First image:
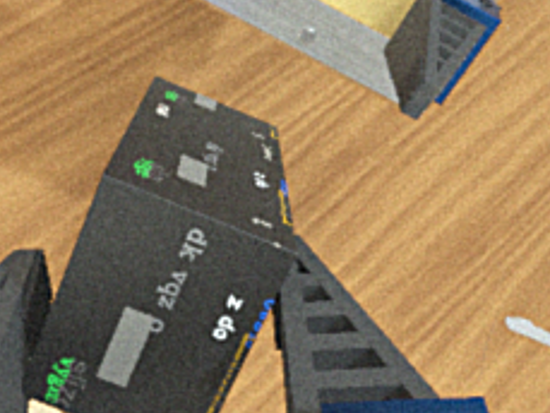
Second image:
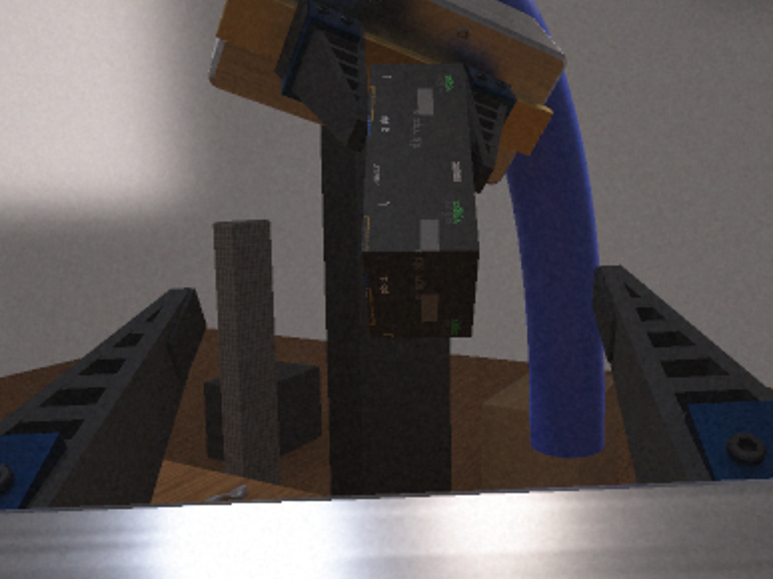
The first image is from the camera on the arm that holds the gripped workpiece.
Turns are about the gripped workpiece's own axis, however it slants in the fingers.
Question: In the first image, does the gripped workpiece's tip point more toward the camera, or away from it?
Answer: Away
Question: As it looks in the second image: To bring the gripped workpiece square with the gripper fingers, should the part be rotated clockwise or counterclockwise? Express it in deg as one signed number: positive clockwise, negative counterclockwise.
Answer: 26
